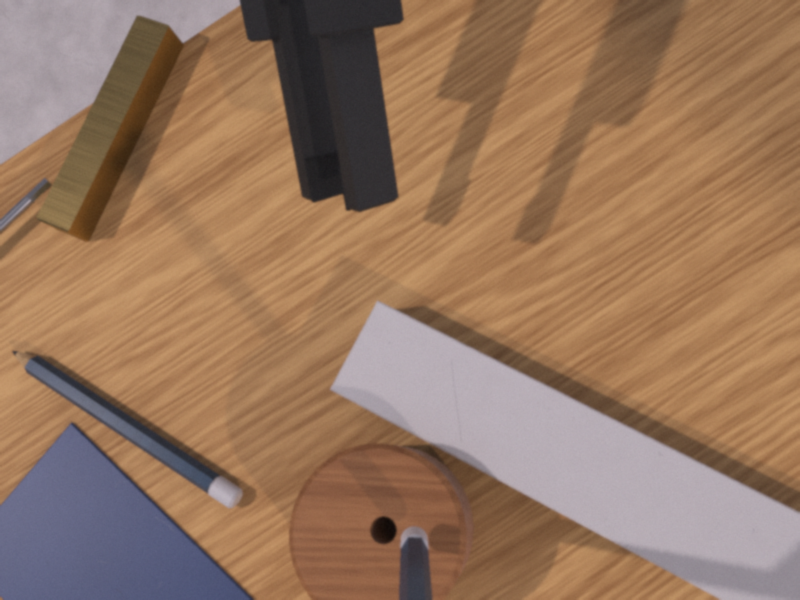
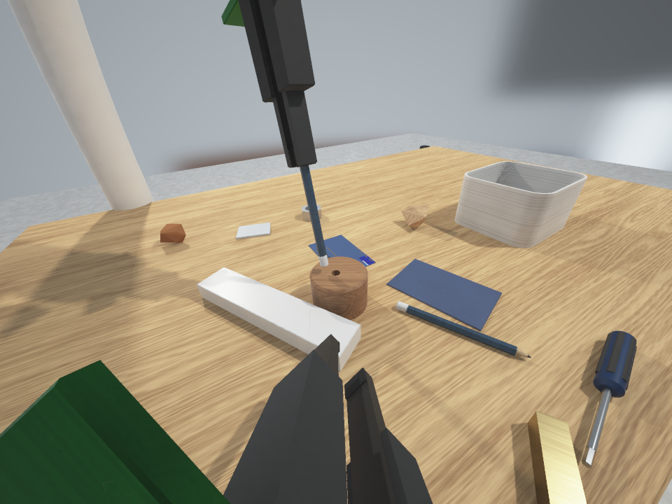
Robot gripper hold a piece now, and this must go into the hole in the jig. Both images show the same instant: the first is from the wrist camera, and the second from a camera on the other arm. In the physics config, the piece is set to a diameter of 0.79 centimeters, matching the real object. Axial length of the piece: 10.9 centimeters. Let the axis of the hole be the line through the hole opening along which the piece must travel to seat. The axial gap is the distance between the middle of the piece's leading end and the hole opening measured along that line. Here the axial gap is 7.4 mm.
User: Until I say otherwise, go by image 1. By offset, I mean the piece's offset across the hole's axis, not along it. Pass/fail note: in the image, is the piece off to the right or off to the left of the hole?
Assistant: Off to the right

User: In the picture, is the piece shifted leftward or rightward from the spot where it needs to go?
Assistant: It's shifted rightward.

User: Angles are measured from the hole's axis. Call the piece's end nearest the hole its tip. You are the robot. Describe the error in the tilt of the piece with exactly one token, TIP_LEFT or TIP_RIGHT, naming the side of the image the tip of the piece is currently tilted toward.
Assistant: TIP_LEFT

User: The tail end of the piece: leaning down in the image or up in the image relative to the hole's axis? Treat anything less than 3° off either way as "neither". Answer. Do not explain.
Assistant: Down

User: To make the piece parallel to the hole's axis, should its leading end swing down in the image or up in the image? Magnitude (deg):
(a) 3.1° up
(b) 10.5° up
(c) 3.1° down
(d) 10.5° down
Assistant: d

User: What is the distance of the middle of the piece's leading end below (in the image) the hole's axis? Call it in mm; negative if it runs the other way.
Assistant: 1.9

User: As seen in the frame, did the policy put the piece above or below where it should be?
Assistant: Below
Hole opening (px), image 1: [383, 530]
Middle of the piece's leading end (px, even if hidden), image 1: [414, 538]
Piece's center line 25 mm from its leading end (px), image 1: [414, 564]
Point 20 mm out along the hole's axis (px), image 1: [371, 535]
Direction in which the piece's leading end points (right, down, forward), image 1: [0.01, 0.02, 1.00]
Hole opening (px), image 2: [335, 272]
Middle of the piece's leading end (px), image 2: [324, 265]
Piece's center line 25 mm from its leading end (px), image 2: [319, 241]
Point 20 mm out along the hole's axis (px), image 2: [334, 255]
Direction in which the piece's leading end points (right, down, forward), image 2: [0.17, 0.92, 0.35]
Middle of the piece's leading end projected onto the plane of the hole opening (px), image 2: [325, 271]
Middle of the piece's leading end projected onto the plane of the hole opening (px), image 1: [417, 536]

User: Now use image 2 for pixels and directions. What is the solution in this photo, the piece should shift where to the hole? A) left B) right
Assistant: B

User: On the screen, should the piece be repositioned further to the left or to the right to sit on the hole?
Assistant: It should be repositioned further to the right.

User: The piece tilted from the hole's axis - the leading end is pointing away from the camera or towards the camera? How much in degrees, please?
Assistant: 11.3° towards

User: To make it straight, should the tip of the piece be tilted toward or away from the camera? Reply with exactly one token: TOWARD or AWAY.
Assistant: AWAY
